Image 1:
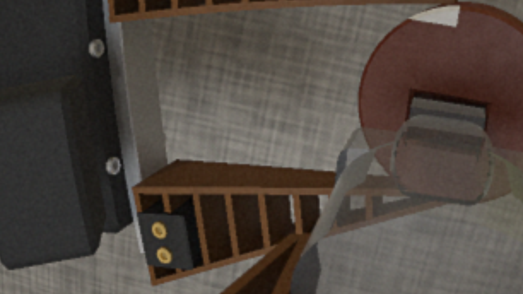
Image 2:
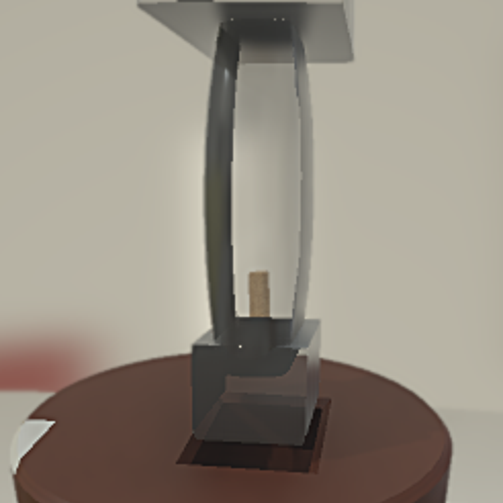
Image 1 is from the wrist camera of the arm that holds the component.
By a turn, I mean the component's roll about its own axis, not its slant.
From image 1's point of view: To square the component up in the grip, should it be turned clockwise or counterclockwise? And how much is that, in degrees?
counterclockwise, 10°

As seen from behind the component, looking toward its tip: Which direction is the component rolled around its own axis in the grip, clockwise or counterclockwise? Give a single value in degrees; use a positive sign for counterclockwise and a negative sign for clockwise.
-10

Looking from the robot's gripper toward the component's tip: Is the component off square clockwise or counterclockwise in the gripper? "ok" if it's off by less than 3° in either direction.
clockwise
